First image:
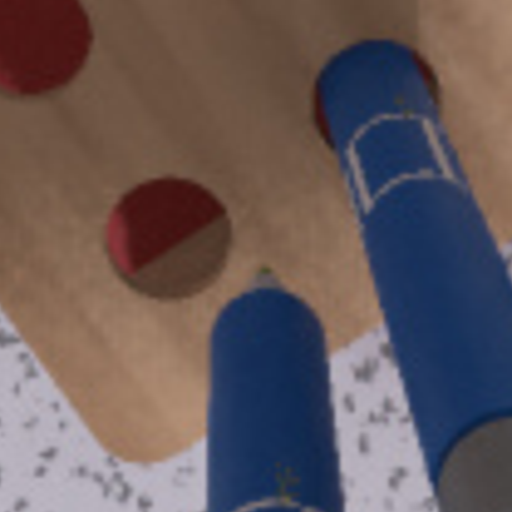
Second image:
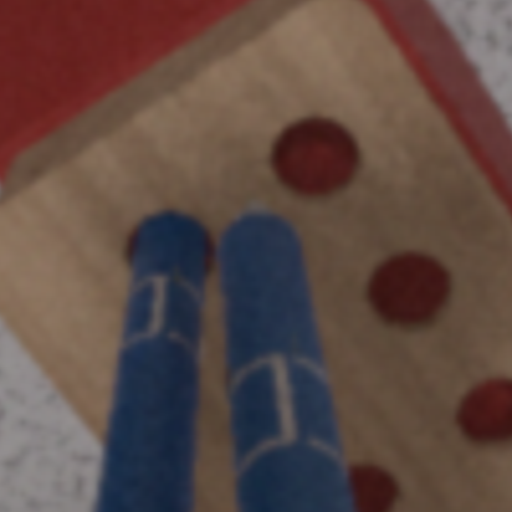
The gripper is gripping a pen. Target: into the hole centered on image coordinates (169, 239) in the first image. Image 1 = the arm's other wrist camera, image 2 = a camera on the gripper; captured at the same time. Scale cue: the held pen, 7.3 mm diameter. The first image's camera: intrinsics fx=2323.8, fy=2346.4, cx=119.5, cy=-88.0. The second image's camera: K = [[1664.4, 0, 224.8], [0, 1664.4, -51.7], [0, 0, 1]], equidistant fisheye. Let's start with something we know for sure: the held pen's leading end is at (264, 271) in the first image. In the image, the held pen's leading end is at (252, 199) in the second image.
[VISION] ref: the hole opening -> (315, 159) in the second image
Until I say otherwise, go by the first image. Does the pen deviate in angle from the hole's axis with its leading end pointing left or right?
Right

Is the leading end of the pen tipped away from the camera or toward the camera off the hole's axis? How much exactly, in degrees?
0°

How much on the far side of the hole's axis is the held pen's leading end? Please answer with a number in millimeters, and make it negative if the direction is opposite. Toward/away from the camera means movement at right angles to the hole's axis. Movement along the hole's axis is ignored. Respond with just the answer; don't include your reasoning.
-0.3

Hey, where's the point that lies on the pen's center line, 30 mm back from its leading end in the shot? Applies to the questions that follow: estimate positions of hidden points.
(272, 459)

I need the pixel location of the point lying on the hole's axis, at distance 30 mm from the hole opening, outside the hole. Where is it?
(176, 408)

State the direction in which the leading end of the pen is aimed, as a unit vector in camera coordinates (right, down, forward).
[0.05, -0.19, 0.98]

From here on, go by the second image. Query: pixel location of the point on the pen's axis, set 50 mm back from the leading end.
(286, 448)

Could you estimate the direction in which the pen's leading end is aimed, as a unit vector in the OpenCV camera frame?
[-0.03, -0.20, 0.98]

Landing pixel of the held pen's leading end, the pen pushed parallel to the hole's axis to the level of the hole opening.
(252, 168)

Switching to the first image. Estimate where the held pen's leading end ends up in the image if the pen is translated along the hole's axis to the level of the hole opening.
(257, 226)
